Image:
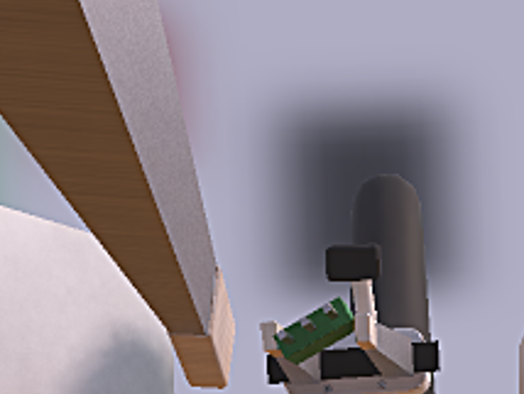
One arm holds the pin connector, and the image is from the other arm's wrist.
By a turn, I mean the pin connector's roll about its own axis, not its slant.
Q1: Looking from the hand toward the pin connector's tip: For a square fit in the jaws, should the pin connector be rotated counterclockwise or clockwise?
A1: counterclockwise
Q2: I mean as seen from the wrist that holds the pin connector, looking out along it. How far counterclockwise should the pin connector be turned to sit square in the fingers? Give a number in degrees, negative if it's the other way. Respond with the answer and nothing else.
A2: 25
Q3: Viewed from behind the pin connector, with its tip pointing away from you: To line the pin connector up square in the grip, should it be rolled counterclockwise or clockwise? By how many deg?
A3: 25° counterclockwise
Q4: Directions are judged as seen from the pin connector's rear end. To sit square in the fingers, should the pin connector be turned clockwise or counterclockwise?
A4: counterclockwise
